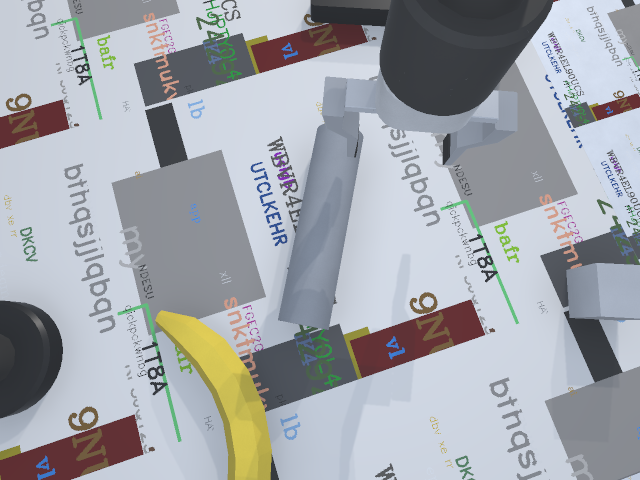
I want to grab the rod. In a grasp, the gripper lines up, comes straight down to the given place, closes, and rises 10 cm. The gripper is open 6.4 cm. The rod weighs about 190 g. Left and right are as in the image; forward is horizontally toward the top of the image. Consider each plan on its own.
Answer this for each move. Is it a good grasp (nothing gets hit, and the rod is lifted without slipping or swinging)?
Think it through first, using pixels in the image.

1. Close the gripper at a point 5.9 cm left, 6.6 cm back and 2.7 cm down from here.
Open fingertips: [278, 239] and [361, 246]
Their height above the table: 3.5 cm
Way in: clear.
The fingers overlap it by 0.5 cm from their tips.
They meet a corner or a slope.
That's too steep for friction to hold.
Answer: No.

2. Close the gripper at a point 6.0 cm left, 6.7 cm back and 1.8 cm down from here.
Open fingertips: [275, 238] and [360, 246]
Their height above the table: 4.3 cm
Way in: clear.
Between the pads: nothing. They close 0.3 cm short of it.
Answer: No.

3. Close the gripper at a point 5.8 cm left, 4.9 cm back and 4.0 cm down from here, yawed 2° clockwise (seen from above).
Open fingertips: [282, 221] and [360, 230]
Their height above the table: 2.1 cm
Way in: clear.
The fingers overlap it by 1.9 cm from their tips.
Width at the pads: 4.0 cm
Once gripped, the pads press on it about 5° from head-on.
Weight: about 190 g
Center of mass: [322, 225], 0.1 cm horizontally from the middle of where it's gripped
The pads can hold that.
Answer: Yes.
